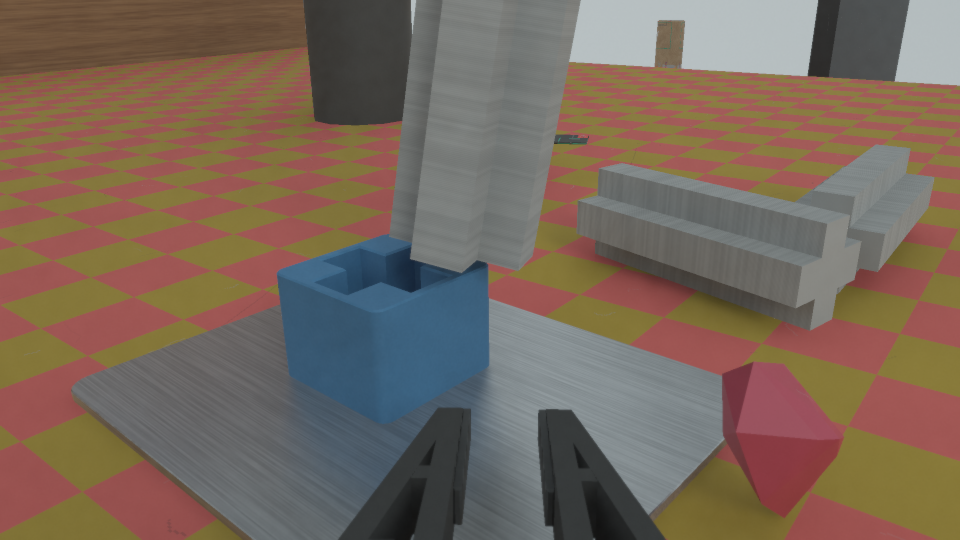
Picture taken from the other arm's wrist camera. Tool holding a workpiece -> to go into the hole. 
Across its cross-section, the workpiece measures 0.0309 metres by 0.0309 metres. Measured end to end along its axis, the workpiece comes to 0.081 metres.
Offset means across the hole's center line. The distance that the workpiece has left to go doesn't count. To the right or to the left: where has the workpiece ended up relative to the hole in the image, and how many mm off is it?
To the right, 18.1 mm

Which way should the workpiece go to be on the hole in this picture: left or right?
left

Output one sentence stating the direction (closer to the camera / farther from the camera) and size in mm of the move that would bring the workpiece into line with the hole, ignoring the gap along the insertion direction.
Move it 3.1 mm farther from the camera.

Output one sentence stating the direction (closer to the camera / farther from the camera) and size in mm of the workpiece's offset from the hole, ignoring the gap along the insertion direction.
The workpiece is 3.1 mm closer to the camera.

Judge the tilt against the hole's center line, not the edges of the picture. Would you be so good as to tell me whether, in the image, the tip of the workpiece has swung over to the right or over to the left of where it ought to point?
It has swung 9° over to the left.

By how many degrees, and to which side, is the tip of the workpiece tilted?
9° to the left

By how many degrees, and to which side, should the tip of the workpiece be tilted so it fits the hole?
9° to the right

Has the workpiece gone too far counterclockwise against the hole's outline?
Yes

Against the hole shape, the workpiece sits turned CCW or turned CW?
CCW

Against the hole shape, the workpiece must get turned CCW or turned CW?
CW
